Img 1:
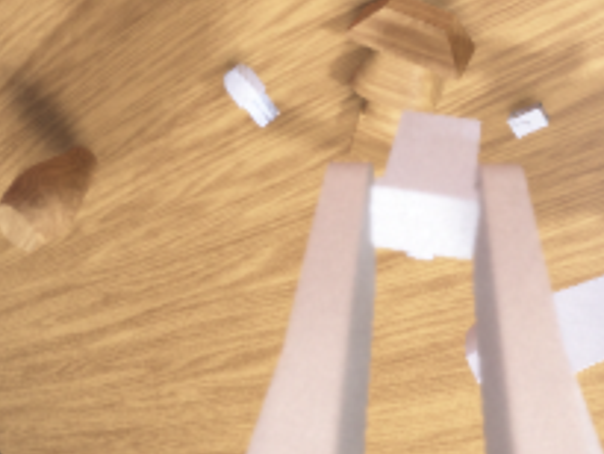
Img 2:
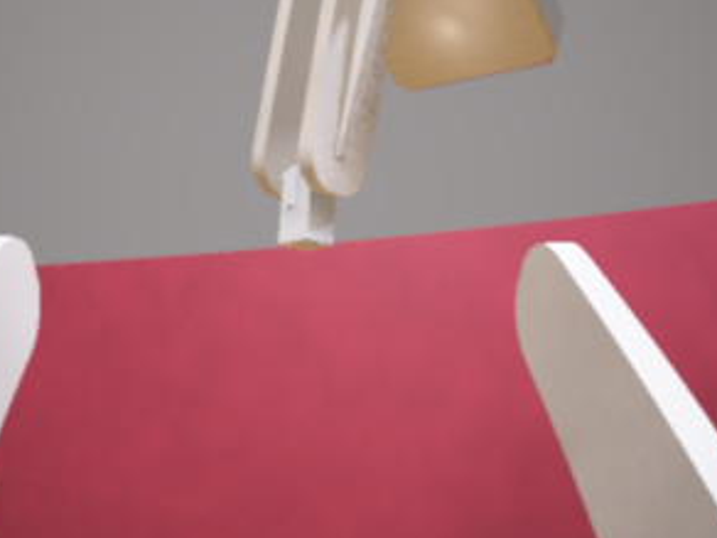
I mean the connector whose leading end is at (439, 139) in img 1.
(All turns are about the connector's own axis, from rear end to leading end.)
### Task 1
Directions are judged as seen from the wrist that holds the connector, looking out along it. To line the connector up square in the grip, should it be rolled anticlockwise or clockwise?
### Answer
anticlockwise

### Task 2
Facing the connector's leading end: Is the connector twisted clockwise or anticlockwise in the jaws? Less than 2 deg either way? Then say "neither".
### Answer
anticlockwise
